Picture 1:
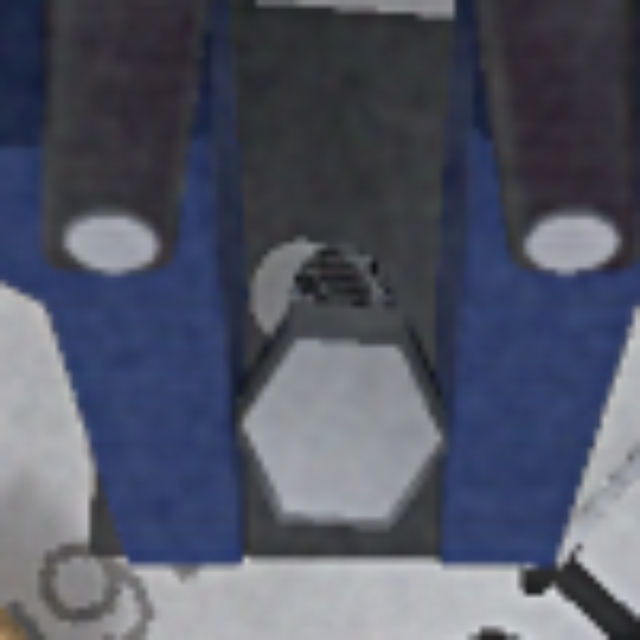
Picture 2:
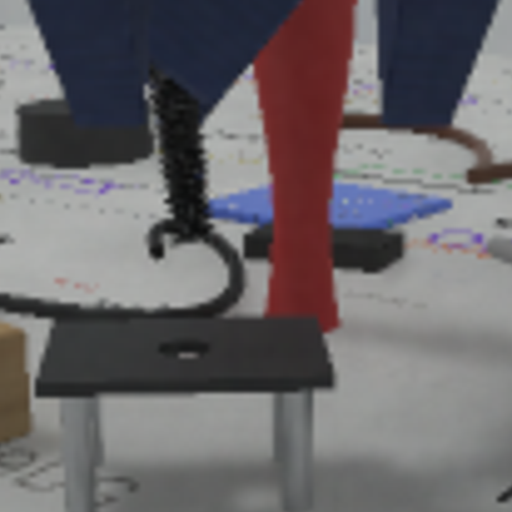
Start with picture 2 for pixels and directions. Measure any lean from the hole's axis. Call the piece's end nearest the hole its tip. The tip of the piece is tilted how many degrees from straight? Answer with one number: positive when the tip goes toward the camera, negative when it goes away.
+14.8°
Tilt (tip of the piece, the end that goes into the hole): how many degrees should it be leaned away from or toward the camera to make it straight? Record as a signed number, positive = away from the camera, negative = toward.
14.8°
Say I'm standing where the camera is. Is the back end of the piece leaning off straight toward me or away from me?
Away
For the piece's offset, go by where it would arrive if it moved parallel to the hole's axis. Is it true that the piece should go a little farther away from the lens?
No
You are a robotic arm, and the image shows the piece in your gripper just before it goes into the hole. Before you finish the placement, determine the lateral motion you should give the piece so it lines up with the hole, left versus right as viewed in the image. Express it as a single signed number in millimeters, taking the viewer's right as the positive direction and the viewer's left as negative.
-2 mm
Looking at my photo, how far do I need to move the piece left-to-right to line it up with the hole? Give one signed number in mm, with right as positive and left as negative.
-2 mm
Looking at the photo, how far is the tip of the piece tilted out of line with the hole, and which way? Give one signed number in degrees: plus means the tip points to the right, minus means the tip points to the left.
6.2°
